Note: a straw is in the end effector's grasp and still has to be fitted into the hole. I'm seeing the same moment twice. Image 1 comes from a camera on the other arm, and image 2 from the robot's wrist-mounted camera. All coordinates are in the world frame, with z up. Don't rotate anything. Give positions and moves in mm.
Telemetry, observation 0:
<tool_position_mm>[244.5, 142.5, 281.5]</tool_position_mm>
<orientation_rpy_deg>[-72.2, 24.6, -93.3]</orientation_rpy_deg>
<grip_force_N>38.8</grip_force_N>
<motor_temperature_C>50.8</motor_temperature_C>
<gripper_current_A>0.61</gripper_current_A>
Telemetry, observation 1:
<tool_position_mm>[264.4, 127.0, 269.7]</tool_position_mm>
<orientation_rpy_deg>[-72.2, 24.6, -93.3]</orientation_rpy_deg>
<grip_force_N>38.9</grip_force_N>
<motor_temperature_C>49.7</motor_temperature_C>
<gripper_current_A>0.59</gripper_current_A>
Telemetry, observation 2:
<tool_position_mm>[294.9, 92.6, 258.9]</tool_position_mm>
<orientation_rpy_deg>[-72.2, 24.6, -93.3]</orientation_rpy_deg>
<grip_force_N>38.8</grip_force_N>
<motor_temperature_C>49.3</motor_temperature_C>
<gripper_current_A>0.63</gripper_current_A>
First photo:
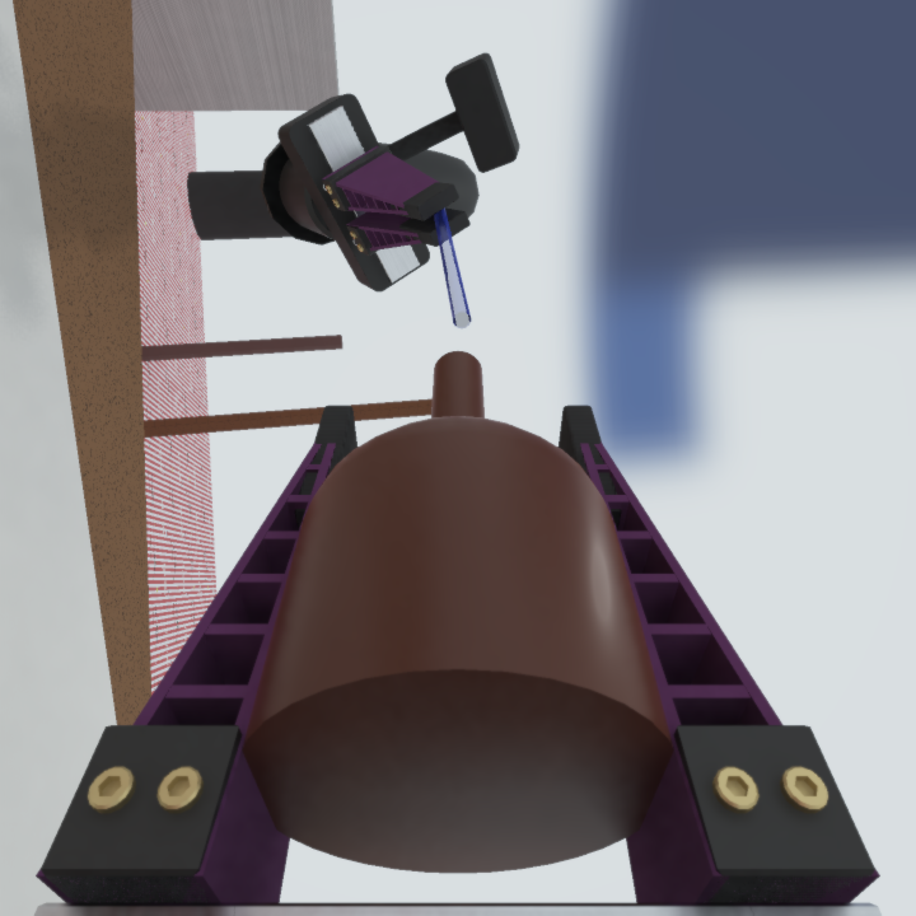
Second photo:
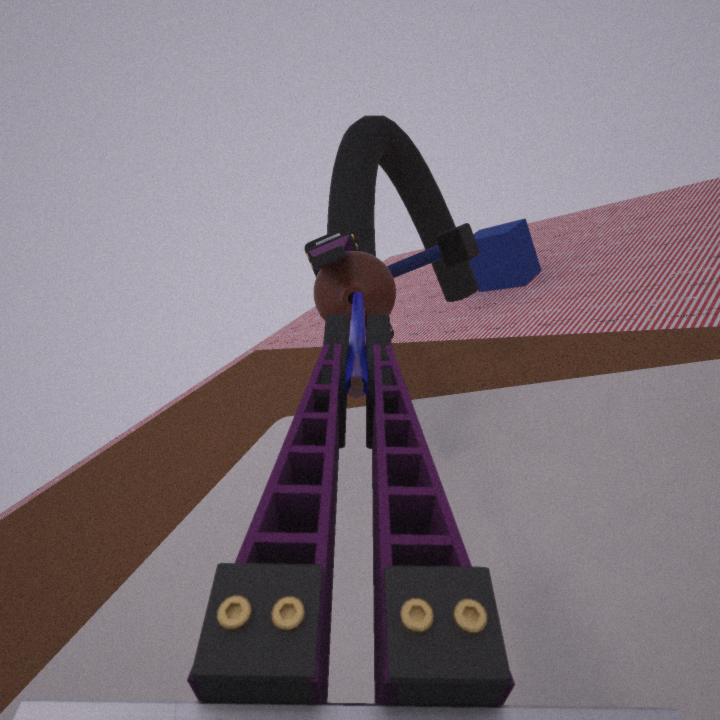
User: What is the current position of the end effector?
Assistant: [294.9, 92.6, 258.9]
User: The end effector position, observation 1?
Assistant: [264.4, 127.0, 269.7]
